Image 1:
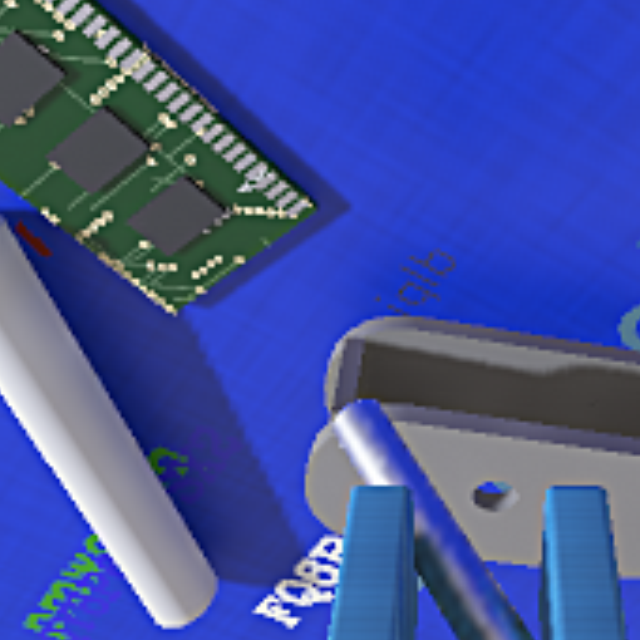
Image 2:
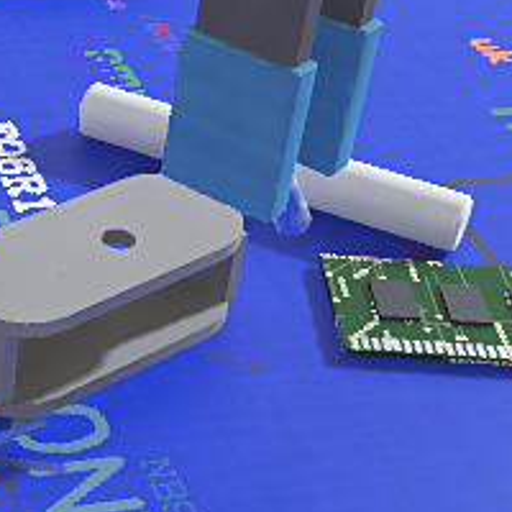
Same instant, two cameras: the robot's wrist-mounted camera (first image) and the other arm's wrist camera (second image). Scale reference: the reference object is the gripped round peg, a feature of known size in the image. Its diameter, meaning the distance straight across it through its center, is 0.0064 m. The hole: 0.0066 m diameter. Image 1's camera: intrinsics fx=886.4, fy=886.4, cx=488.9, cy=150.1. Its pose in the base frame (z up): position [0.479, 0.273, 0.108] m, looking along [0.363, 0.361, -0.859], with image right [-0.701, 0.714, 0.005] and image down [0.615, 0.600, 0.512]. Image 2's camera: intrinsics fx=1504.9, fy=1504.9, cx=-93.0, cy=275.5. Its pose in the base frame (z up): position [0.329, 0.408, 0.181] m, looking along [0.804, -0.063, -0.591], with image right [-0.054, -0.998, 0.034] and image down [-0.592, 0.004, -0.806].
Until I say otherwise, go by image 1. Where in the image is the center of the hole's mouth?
[494, 496]
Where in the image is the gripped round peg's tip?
[355, 416]
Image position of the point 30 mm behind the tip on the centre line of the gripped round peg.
[486, 624]
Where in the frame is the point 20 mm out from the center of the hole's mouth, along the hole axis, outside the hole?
[496, 629]
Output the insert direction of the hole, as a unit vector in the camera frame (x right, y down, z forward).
[0.00, -0.51, 0.86]
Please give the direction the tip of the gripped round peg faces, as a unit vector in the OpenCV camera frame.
[-0.54, -0.51, 0.67]
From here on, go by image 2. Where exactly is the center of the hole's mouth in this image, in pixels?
[118, 239]
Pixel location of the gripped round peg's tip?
[292, 221]
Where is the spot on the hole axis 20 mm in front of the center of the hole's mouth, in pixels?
[131, 147]
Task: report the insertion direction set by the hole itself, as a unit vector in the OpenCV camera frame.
[-0.03, 0.81, 0.59]
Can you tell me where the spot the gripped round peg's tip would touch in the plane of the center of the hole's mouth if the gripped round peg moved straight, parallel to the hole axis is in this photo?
[285, 256]
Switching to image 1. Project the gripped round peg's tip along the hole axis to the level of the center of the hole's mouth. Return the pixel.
[362, 371]
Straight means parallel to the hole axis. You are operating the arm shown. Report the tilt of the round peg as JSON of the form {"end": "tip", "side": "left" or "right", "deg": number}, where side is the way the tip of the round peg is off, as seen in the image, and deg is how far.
{"end": "tip", "side": "left", "deg": 33}
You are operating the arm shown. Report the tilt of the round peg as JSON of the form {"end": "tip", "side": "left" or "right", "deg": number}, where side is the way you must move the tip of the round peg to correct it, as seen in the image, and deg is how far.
{"end": "tip", "side": "right", "deg": 33}
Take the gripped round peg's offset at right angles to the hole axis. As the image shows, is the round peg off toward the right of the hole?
No
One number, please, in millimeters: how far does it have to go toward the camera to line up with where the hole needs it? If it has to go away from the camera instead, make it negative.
-23.8 mm
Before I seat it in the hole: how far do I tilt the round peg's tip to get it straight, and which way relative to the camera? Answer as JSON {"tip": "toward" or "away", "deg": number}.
{"tip": "away", "deg": 4}
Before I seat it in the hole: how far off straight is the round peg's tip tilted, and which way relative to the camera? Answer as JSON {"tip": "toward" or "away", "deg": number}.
{"tip": "toward", "deg": 4}
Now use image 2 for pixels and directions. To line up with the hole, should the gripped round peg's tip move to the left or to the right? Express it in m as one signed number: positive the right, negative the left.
-0.0305
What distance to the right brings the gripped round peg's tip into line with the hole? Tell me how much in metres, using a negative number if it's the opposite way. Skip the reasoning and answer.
-0.0305
